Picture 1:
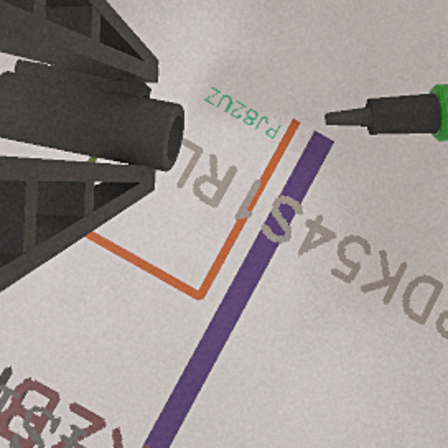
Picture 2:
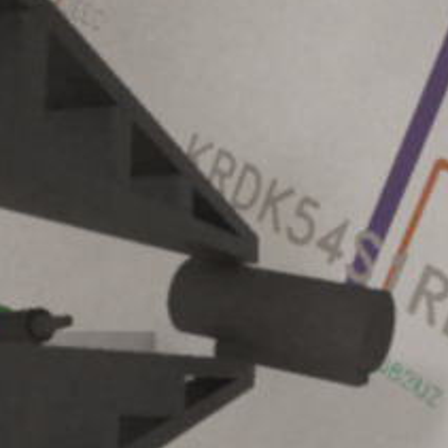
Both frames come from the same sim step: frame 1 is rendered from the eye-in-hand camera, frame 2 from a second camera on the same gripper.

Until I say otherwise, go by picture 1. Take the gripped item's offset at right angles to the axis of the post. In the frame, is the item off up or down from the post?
down
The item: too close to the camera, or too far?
Too far
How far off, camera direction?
3 mm too far from the camera.
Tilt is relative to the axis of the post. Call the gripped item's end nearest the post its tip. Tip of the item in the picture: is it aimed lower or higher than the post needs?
lower
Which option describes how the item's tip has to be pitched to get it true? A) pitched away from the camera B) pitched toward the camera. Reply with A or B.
A
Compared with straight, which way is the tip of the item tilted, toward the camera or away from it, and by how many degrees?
Toward the camera, 15°
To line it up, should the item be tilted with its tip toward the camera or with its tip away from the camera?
Tilt it 15° with its tip away from the camera.
